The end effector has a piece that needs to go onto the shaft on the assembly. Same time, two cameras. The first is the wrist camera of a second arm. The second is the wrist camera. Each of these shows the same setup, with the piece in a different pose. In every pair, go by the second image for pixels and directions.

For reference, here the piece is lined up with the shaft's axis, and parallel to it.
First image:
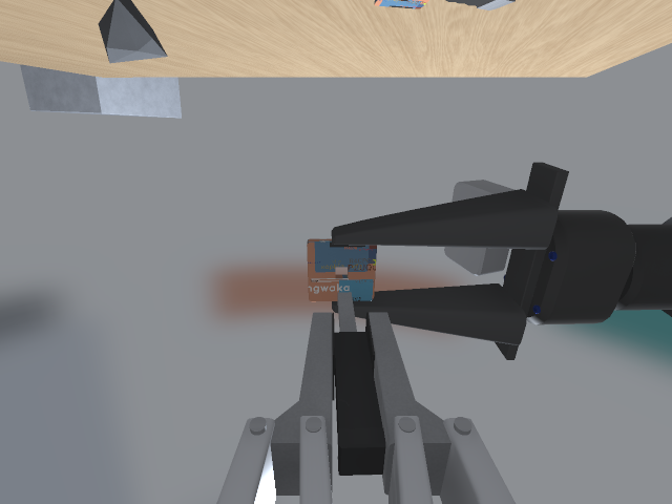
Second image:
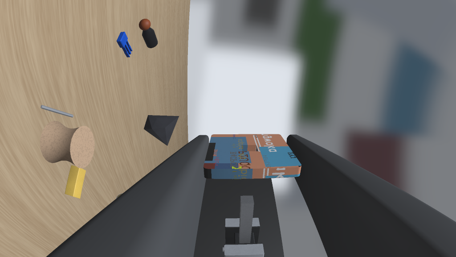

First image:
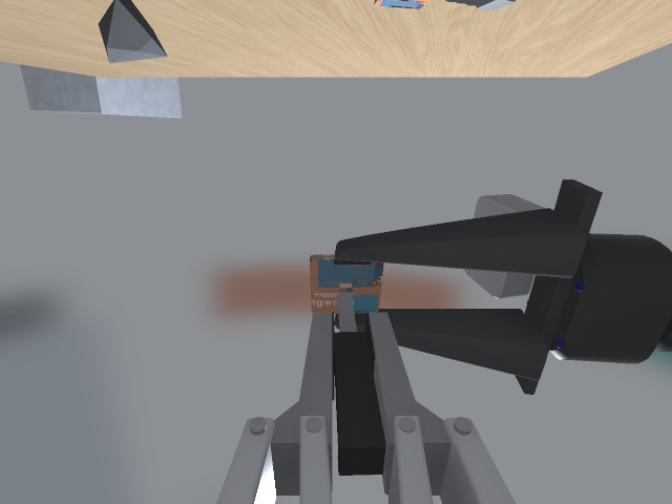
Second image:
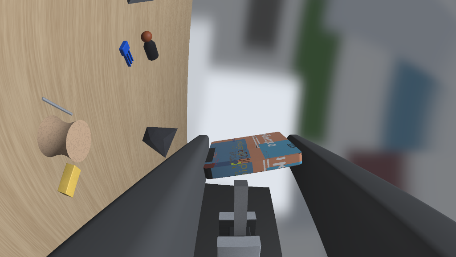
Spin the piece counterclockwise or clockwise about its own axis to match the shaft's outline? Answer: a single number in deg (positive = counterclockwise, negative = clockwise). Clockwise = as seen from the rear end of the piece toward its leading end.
0

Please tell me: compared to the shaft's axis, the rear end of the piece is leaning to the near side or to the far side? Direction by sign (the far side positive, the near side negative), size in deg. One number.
-1

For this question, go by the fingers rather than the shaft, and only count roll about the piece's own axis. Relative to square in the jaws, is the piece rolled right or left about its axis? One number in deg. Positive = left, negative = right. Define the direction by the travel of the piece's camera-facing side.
0

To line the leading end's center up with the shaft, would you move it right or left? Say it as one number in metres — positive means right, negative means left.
-0.0042

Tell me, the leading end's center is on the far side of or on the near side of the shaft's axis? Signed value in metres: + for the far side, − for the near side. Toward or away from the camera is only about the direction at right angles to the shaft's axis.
-0.0015
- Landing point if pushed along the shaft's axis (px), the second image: (249, 184)
